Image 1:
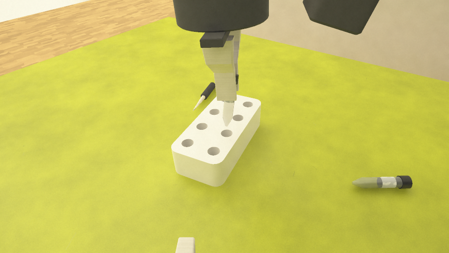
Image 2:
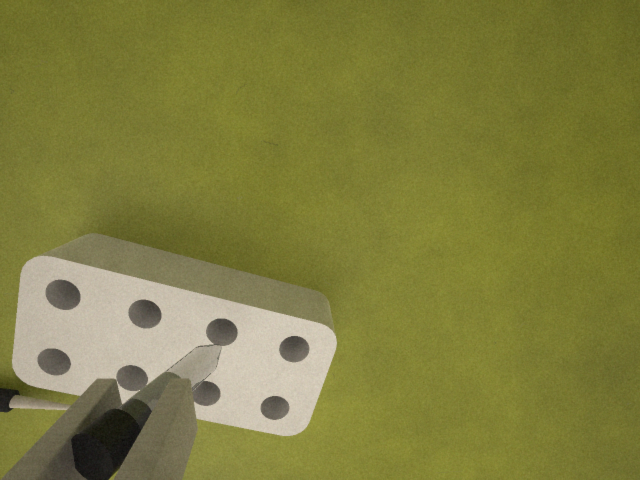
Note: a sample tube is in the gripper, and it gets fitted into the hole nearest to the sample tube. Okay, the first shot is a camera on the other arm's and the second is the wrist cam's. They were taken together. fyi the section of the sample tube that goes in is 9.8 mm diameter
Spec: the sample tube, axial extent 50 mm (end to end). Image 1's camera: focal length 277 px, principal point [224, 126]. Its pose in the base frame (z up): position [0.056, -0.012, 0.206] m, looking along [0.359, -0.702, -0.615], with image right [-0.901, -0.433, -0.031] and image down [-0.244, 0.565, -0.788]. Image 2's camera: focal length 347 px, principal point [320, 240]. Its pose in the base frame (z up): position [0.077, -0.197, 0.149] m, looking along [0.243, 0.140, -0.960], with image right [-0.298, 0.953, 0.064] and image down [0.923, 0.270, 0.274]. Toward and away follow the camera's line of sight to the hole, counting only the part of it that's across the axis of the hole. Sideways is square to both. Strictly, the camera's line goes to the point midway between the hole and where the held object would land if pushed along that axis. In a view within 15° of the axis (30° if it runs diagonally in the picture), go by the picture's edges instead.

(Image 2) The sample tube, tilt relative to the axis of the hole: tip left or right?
Right
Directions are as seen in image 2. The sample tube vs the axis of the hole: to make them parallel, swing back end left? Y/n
No
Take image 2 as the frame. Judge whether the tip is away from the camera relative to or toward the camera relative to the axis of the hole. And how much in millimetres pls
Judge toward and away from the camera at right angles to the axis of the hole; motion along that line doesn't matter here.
Toward, 0.4 mm
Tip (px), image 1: [226, 125]
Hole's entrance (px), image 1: [226, 133]
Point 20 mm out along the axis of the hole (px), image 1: [226, 117]
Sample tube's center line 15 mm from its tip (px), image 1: [228, 111]
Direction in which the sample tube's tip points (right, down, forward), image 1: [-0.11, 0.93, 0.34]
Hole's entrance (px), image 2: [221, 332]
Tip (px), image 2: [218, 347]
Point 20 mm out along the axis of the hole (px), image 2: [209, 365]
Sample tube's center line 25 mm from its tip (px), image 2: [170, 388]
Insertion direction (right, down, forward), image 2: [-0.06, -0.27, 0.96]
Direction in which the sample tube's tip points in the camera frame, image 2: [0.26, -0.17, 0.95]
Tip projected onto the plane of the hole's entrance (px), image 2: [224, 332]
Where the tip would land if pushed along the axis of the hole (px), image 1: [226, 133]
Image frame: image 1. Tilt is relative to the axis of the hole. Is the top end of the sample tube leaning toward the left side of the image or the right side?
Right side
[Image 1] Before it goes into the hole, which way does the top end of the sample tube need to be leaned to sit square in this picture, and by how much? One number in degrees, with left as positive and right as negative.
8°
